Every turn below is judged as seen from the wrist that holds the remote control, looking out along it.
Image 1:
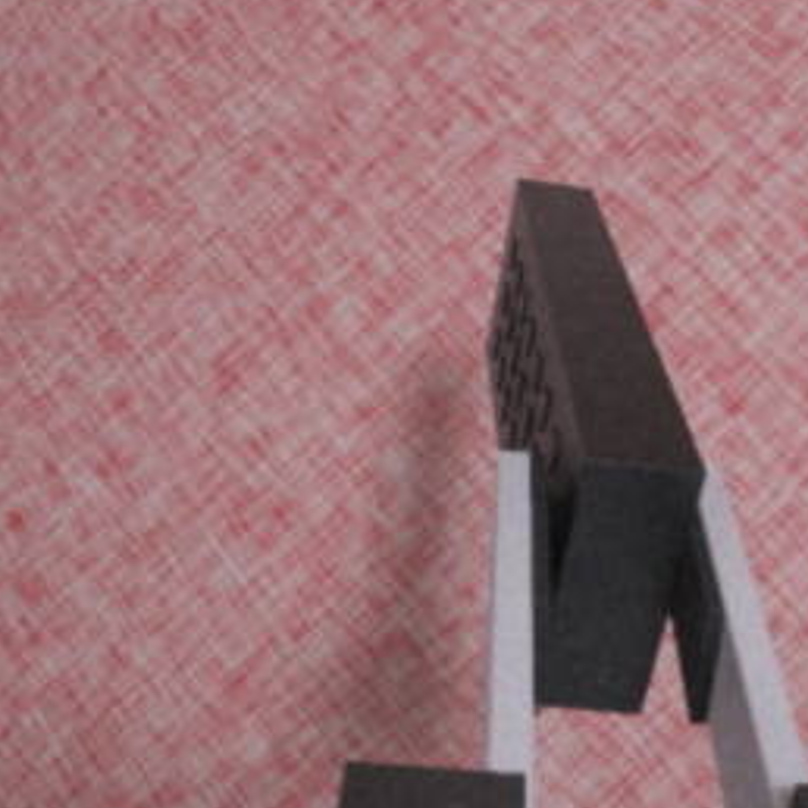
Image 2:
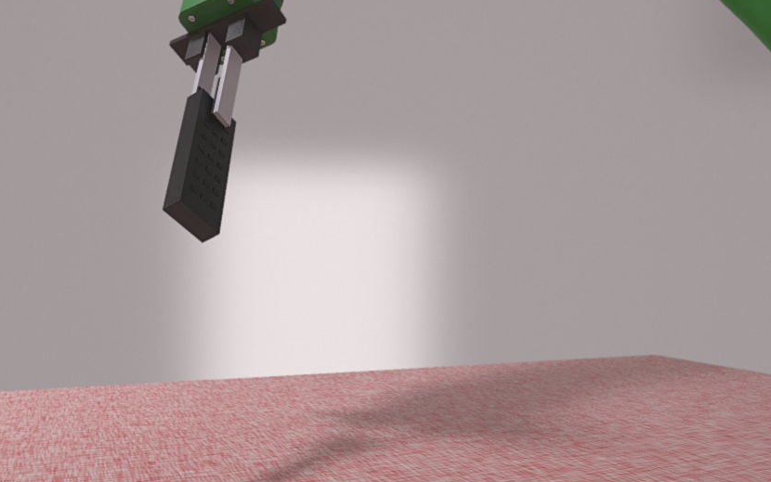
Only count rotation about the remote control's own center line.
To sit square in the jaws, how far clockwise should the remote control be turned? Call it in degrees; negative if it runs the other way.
-6
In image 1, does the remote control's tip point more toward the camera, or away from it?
away
